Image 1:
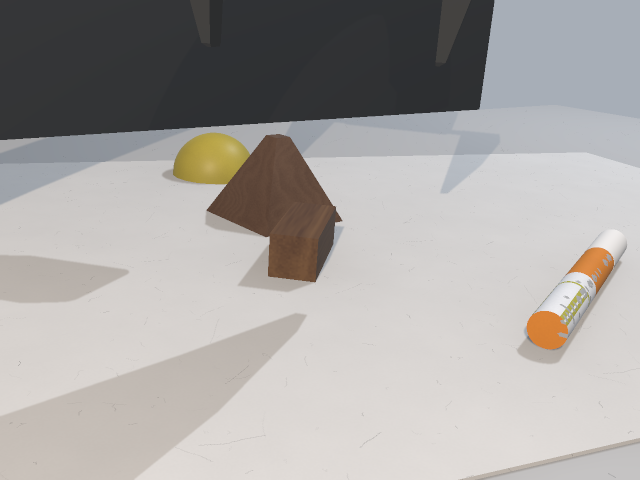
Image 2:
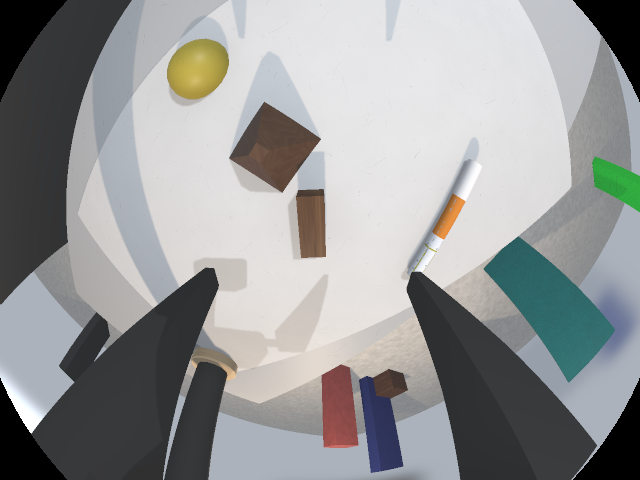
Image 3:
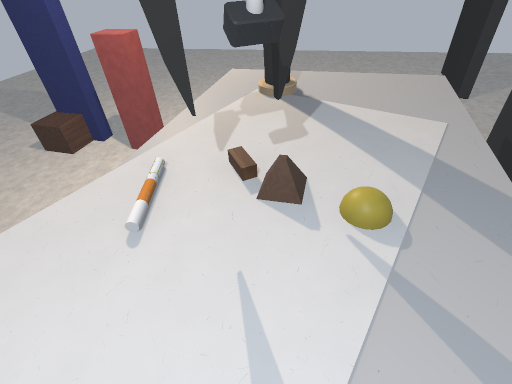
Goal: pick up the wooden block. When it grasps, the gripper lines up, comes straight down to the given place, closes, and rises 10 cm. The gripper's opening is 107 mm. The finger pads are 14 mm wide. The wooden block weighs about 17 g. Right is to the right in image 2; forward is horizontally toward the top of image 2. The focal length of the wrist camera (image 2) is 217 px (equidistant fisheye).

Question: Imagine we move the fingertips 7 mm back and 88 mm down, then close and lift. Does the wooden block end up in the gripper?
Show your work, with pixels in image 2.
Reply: Open fingertips: [255, 223] and [372, 226]
Their height above the table: 12 mm
Way in: clear.
The fingers overlap it by 10 mm from their tips.
Width at the pads: 23 mm
Once gripped, the pads press on it head-on.
Weight: about 17 g
Center of mass: [312, 223], 1 mm horizontally from the middle of where it's gripped
The pads can hold that.
Answer: Yes.
